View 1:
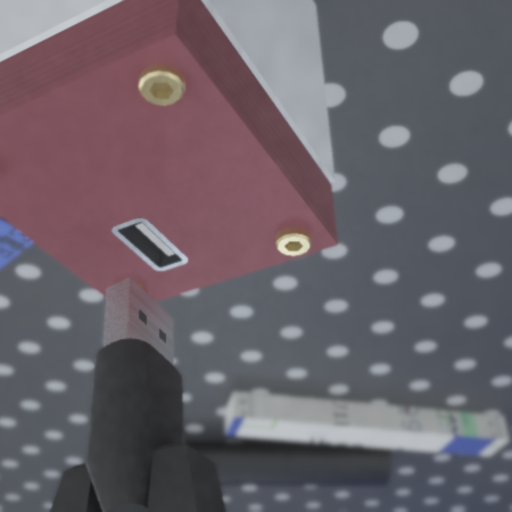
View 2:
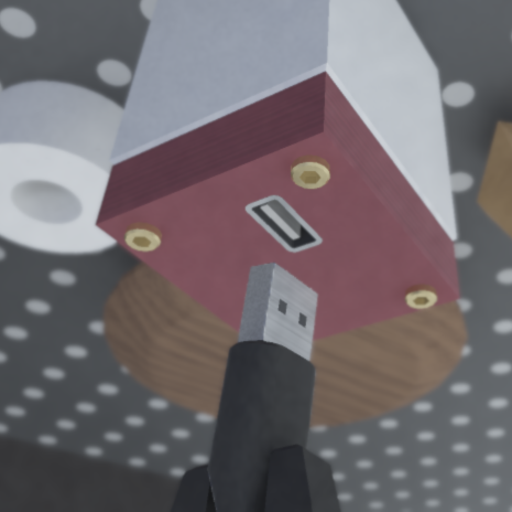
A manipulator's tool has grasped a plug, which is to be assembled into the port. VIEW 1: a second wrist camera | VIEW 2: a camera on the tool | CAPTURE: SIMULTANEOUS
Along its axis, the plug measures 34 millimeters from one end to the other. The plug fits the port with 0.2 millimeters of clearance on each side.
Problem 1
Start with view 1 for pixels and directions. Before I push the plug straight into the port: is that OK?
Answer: Not yet. Tilt the plug's back end 3° left and 10° to the far side, pivoting on its tip. Shift the plug 0.7 mm right. Then guide it straight in.

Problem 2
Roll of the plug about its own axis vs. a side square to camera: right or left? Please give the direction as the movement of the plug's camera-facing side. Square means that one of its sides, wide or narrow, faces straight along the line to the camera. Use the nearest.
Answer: left
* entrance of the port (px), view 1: (150, 245)
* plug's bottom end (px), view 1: (140, 303)
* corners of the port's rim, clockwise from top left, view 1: (116, 229), (141, 220), (183, 260), (159, 268)
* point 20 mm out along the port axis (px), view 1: (140, 356)
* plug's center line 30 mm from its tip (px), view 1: (137, 486)
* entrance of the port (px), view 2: (284, 224)
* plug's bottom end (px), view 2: (285, 279)
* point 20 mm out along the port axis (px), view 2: (276, 334)
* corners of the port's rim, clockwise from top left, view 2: (250, 208), (275, 198), (317, 240), (292, 249)
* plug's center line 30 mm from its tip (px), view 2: (254, 490)
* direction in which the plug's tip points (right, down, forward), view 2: [0.09, -0.86, 0.50]
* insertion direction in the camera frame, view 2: [0.00, -0.77, 0.64]
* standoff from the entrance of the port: 10.8 mm
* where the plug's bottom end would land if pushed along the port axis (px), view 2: (289, 223)
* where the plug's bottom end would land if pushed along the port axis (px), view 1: (146, 246)
